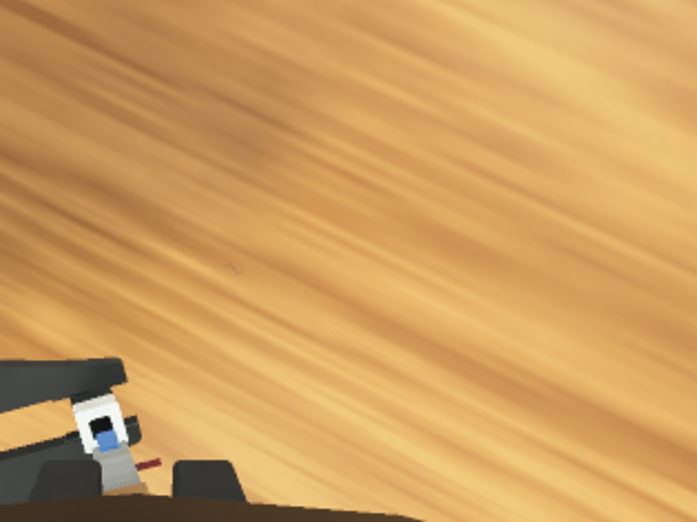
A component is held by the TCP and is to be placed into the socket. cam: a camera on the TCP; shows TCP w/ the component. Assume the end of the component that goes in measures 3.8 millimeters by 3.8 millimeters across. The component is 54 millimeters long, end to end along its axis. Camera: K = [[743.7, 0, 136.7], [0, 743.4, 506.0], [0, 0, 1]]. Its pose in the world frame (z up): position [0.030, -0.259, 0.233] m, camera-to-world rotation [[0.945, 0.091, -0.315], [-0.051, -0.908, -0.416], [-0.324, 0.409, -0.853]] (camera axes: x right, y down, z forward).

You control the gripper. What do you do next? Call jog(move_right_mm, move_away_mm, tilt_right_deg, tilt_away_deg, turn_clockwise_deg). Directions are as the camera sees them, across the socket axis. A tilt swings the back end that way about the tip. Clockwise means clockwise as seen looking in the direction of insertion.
jog(-0.1, 1.6, 2, -1, -2)

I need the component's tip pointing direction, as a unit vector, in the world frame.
[-0.45, 0.05, -0.89]

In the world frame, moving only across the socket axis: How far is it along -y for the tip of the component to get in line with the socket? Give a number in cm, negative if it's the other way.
0.15

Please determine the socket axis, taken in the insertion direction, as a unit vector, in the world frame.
[-0.47, 0.02, -0.88]

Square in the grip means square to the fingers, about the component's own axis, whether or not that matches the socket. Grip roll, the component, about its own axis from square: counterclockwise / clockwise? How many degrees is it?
Unclear from this view: probably between 6° counterclockwise and 36° counterclockwise. I'd look again from closer, or from another side.
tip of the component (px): [107, 440]
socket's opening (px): [101, 428]
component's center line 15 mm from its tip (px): [116, 472]
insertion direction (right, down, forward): [-0.16, -0.42, 0.89]
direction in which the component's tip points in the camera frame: [-0.14, -0.45, 0.88]
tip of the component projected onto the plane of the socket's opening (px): [99, 421]
